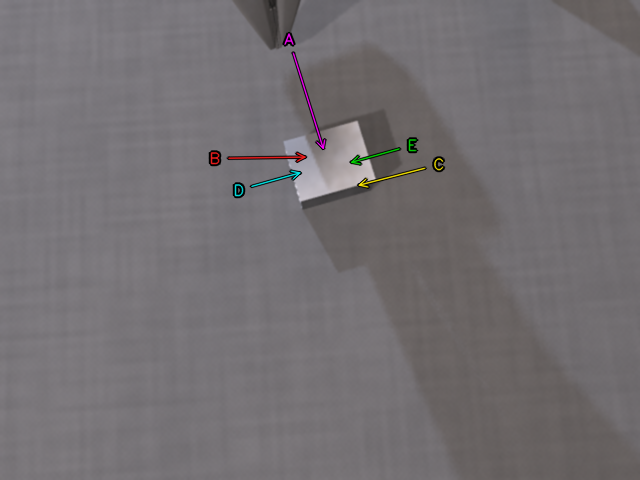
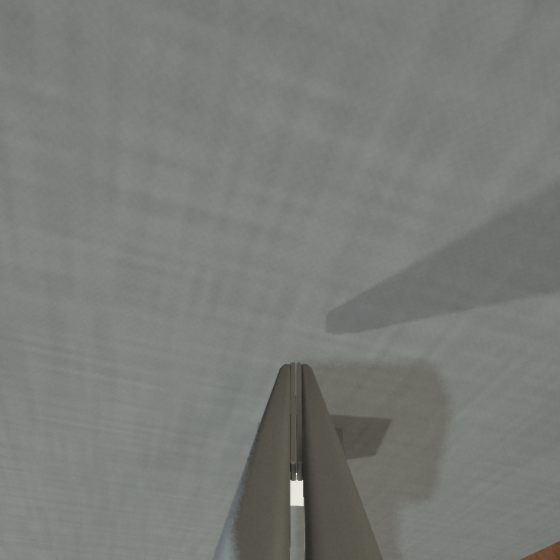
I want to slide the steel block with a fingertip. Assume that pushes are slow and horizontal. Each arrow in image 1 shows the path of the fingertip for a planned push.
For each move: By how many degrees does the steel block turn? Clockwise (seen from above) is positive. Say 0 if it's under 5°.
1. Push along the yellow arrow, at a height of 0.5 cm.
16
